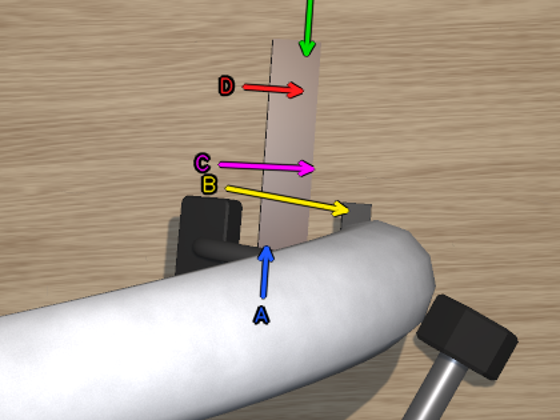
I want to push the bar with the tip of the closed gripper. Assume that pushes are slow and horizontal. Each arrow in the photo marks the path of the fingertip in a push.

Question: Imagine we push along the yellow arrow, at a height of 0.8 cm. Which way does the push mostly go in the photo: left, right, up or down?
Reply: right

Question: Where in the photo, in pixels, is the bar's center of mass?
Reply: (288, 158)

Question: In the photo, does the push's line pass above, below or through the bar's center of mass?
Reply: Below it

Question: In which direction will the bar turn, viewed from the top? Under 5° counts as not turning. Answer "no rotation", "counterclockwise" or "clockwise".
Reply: counterclockwise
